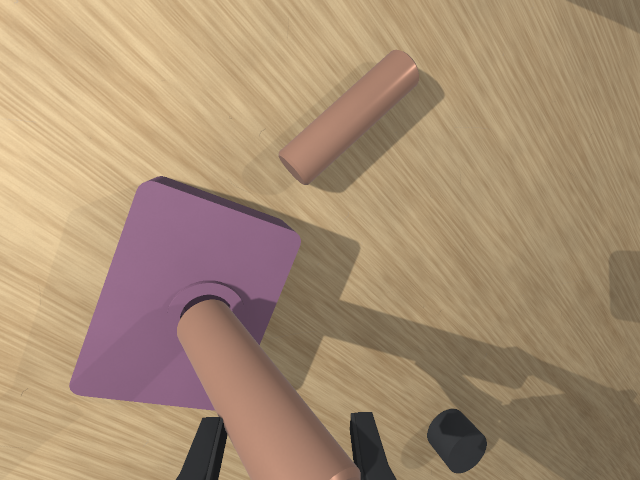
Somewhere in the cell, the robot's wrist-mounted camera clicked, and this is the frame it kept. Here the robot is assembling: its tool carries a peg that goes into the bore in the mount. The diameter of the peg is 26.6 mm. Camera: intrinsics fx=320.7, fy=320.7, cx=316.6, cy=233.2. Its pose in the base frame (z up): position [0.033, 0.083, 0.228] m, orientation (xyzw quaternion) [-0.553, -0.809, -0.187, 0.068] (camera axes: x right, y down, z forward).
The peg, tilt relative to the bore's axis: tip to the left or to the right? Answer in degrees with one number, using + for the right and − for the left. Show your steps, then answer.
Tip at x=203, y=321
50 mm back along its center line: x=250, y=392
If it were straight, that would be at x=202, y=390
The difference has a component of 48.7 px to the right
At about 2.85 px/mm, that's 48.7 / 2.85 = 17.1 mm
Its rear end leans asin(17.1 / 50) = 20° that way, so its tip points to the left
So: -20

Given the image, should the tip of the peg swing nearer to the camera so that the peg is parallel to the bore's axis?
no

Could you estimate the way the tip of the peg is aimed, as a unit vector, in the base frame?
[-0.02, -0.37, -0.93]

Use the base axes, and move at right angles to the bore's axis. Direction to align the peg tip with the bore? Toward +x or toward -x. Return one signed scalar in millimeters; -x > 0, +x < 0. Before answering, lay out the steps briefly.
Move to the right ≈ 1.5 mm, along [-0.32, 0.95, 0.00]
Move further from the camera ≈ 4.0 mm, along [0.95, 0.32, 0.00]
x: 1.5 × -0.32 + 4.0 × 0.95 = 3.3 mm
So: -3.3

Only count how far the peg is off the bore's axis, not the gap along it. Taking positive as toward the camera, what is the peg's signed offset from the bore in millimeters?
+4.0 mm

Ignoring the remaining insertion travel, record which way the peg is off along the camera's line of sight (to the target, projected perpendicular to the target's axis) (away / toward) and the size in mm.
Toward, 4.0 mm

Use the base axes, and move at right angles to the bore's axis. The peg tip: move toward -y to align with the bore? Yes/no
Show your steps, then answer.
Move to the right ≈ 1.5 mm, along [-0.32, 0.95, 0.00]
Move further from the camera ≈ 4.0 mm, along [0.95, 0.32, 0.00]
y: 1.5 × 0.95 + 4.0 × 0.32 = 2.7 mm
So: no

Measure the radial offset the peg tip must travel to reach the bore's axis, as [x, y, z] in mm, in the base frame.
[3.3, 2.7, 0.0]

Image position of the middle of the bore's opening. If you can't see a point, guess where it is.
x=207, y=318

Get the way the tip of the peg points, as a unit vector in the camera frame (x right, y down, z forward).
[-0.61, -0.35, 0.71]

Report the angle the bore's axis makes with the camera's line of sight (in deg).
27

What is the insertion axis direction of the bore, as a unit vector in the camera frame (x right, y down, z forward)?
[-0.32, -0.23, 0.92]
